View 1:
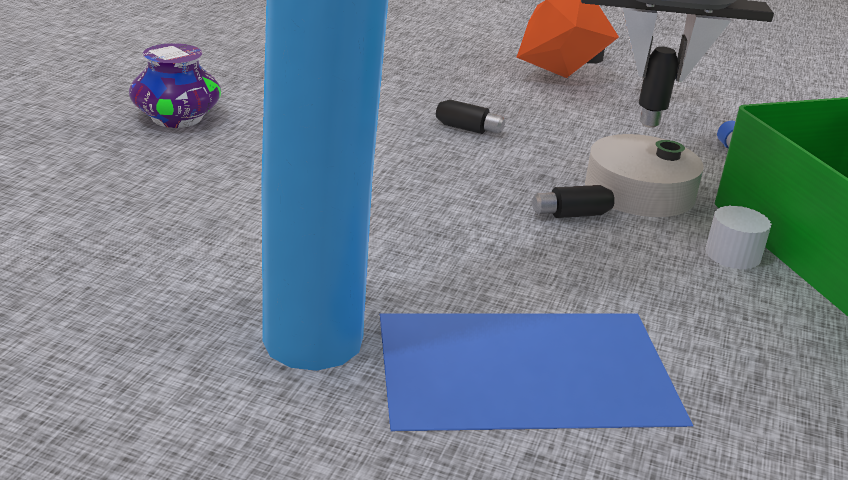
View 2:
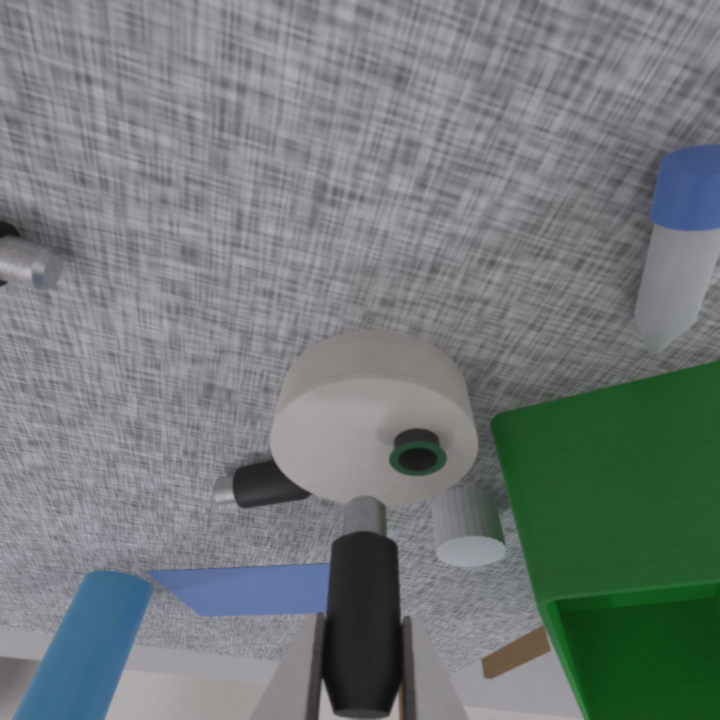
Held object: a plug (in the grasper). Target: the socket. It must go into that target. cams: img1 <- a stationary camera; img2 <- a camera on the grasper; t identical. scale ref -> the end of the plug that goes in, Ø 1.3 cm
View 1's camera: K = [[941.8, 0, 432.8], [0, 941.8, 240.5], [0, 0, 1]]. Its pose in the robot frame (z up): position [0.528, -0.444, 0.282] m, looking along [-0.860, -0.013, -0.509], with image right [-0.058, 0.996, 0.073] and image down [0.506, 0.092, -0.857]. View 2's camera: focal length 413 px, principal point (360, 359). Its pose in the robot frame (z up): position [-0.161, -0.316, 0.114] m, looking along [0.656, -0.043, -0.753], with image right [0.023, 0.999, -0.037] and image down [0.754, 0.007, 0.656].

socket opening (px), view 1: (670, 146)
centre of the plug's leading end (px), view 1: (649, 124)
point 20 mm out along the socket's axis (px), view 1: (676, 118)
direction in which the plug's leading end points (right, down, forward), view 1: [-0.08, 0.85, 0.52]
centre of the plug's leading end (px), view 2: (365, 503)
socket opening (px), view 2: (417, 459)
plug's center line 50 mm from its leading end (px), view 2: (361, 711)
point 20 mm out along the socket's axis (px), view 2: (422, 516)
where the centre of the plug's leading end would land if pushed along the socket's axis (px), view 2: (366, 463)
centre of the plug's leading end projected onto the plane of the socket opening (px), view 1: (644, 145)
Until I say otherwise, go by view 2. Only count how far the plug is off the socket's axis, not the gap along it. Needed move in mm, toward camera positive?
1.9 mm
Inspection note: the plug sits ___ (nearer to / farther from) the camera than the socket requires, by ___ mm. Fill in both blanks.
Farther from, 1.9 mm
